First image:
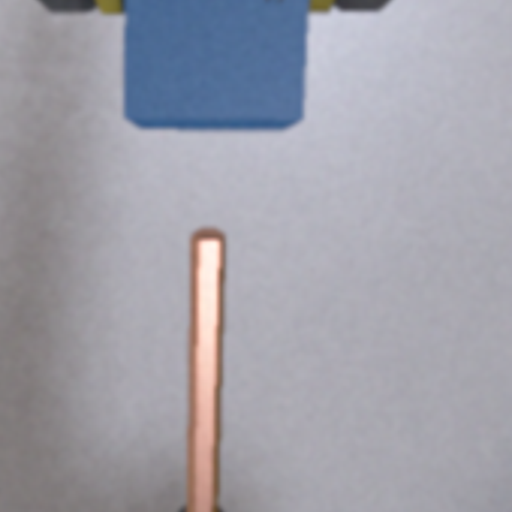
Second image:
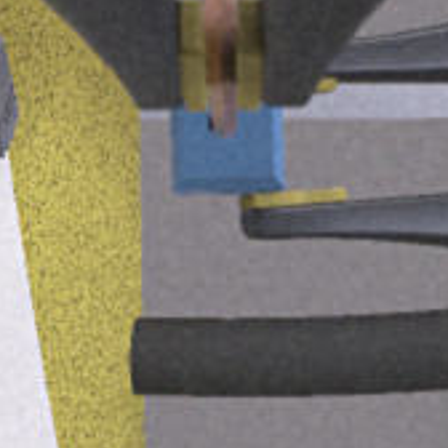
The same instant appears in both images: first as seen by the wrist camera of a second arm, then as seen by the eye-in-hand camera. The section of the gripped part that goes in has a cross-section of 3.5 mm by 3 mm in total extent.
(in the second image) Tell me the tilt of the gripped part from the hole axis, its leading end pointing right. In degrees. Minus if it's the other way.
0

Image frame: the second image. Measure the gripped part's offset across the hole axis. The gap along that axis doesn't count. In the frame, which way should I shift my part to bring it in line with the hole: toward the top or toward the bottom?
top

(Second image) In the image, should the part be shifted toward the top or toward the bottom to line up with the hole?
Toward the top

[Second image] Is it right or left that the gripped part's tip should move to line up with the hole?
Left
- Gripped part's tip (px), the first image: [208, 233]
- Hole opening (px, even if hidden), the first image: [187, 103]
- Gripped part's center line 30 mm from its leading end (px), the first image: [203, 484]
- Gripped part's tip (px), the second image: [225, 126]
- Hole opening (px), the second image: [220, 121]
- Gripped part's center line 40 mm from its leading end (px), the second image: [222, 78]
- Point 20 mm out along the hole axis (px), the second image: [218, 102]
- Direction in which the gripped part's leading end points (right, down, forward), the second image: [-0.01, 0.15, 0.99]
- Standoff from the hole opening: 1.3 cm
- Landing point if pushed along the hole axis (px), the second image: [226, 136]
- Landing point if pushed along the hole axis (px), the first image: [211, 106]
